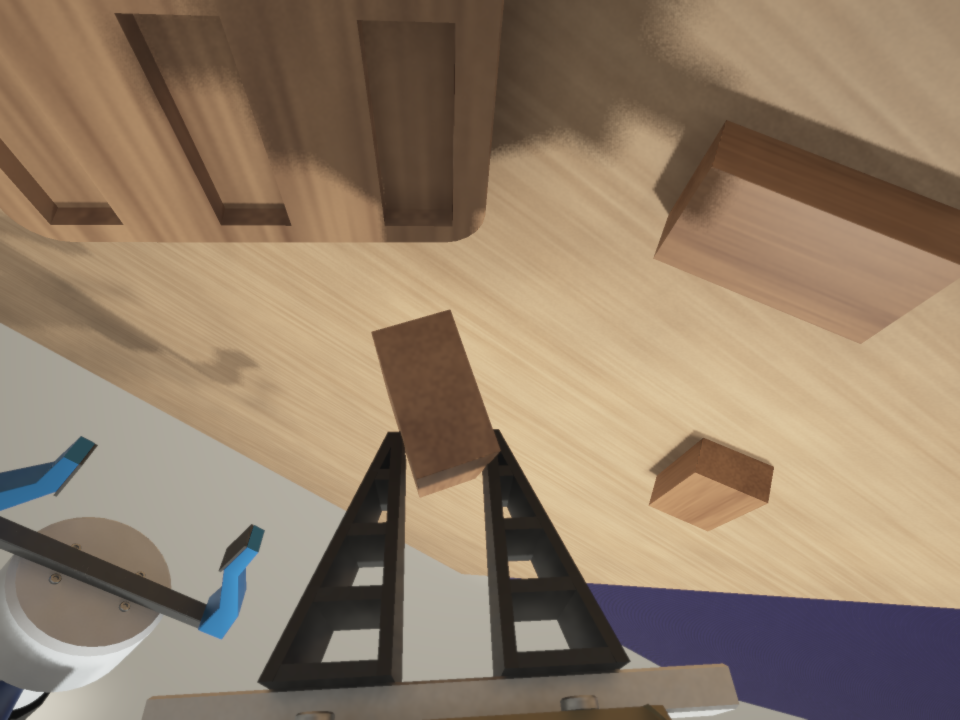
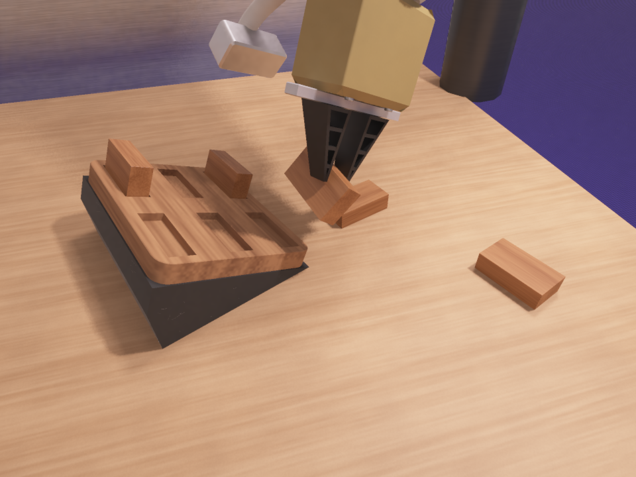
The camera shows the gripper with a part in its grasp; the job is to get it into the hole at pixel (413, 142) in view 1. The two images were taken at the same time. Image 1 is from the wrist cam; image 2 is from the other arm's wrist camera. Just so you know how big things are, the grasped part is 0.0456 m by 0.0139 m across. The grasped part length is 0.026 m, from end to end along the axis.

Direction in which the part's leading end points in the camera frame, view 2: [-0.65, 0.70, 0.30]
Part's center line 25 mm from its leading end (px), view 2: x=334, y=168
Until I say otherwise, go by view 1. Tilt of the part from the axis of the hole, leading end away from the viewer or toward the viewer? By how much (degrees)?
Toward, 11°
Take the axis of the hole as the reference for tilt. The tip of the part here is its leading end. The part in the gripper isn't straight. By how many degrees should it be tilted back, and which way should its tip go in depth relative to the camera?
11°, tip away from the camera
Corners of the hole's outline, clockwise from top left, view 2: x=244, y=212, x=262, y=212, x=299, y=246, x=281, y=247
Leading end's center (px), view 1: x=413, y=360
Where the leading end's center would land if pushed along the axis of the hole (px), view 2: x=290, y=247
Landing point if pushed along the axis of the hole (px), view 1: x=415, y=228
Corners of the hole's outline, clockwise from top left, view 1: x=356, y=20, x=455, y=22, x=452, y=226, x=384, y=226
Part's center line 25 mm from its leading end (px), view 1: x=451, y=476
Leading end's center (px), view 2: x=307, y=198
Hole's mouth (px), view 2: x=271, y=228
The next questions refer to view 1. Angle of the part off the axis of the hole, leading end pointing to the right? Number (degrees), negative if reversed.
-18
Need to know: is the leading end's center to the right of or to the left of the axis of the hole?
Right
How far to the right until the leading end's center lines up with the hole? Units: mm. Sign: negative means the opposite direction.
-0.7
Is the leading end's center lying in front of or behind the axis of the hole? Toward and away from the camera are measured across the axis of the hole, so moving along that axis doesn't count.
Behind
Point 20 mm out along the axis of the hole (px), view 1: x=412, y=217
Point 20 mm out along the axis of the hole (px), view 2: x=279, y=203
